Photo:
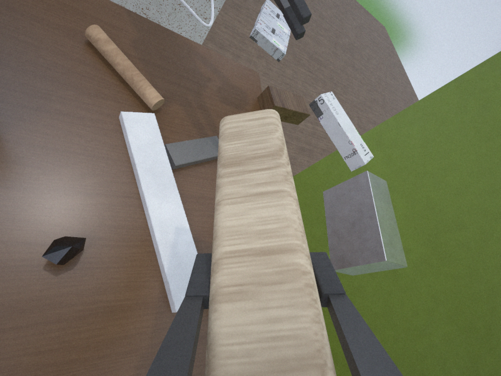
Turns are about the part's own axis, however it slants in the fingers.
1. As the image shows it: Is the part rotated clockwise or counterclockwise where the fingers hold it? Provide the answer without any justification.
Counterclockwise
